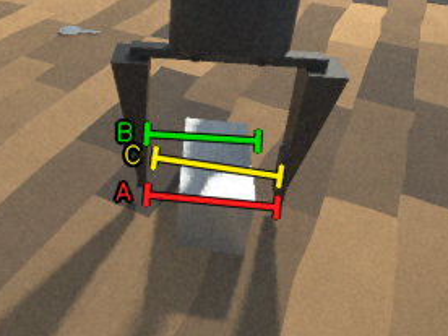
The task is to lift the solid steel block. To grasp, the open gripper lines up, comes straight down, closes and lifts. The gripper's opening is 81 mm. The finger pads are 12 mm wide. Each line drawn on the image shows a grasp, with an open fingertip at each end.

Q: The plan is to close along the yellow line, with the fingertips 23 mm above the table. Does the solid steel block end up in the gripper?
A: Yes.
